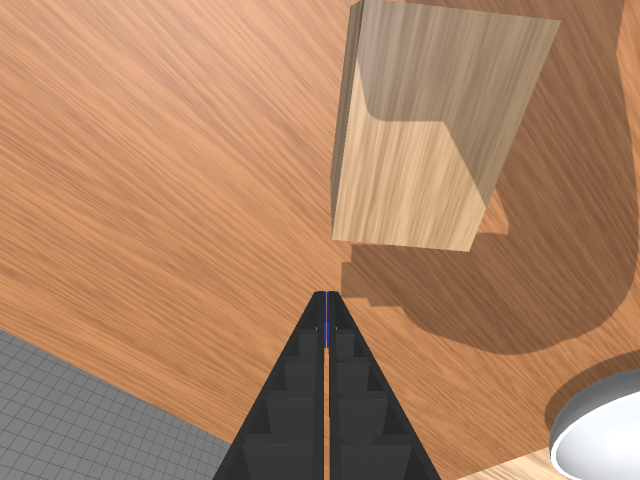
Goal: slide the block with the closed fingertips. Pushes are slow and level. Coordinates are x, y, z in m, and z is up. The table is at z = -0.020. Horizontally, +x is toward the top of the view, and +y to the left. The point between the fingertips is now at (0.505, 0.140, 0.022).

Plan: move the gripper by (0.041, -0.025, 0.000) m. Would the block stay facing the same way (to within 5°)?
No

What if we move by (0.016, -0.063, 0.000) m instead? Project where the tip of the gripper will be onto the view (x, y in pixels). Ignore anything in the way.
(503, 273)

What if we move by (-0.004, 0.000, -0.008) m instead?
(326, 298)

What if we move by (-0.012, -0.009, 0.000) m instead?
(347, 326)

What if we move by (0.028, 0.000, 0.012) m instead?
(327, 264)

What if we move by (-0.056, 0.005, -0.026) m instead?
(316, 348)

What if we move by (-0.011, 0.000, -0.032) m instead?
(326, 273)
